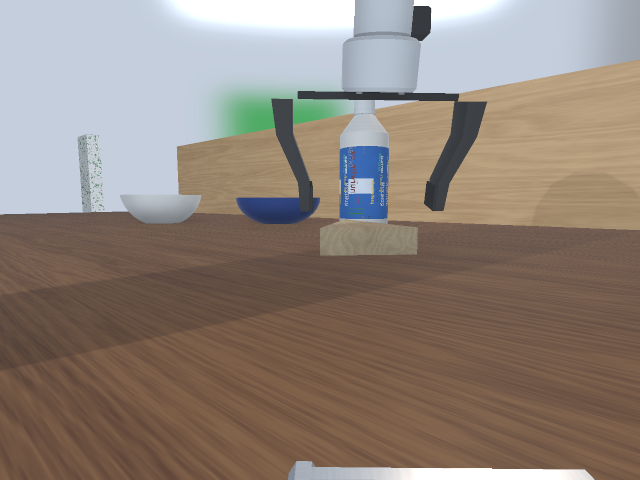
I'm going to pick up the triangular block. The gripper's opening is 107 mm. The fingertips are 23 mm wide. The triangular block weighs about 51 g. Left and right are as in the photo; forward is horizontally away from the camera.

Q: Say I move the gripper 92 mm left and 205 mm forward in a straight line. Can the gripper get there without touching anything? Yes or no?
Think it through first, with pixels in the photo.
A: Path of the gripper's tip: (370, 207) to (289, 204)
Height above the table: 33 mm to 33 mm
After 138 mm, a finger hits the bottle at (360, 203).
Answer: No
